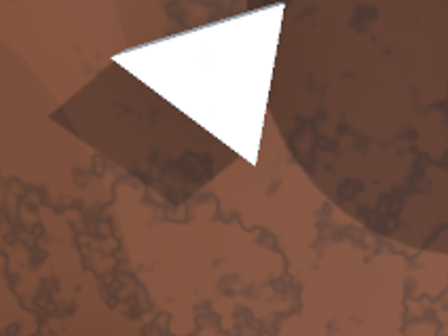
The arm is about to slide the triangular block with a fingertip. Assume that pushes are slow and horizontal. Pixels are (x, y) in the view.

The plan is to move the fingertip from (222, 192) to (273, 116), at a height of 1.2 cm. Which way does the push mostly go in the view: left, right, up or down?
up

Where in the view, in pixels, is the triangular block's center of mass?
(219, 73)

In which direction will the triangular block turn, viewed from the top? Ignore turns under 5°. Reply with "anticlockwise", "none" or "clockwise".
anticlockwise
